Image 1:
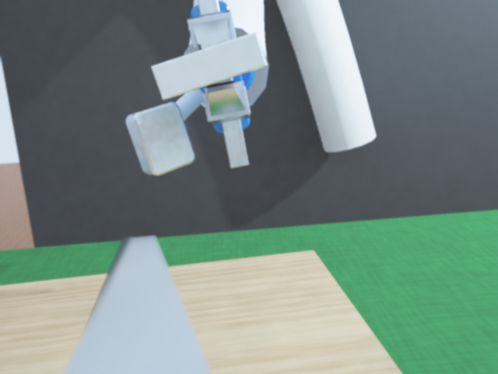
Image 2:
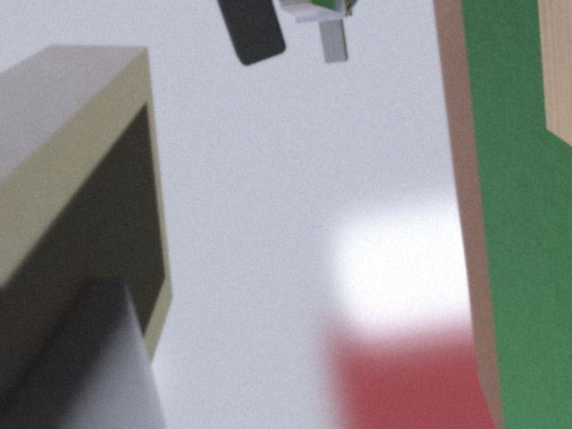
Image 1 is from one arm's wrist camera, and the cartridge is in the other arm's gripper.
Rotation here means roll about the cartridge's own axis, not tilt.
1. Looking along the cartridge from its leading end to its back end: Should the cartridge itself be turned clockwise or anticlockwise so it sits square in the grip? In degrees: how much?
7° clockwise
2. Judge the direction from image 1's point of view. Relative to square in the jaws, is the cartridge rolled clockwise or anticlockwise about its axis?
Anticlockwise
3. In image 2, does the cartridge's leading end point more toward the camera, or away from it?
Away
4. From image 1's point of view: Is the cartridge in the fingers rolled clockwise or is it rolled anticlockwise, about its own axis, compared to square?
Anticlockwise
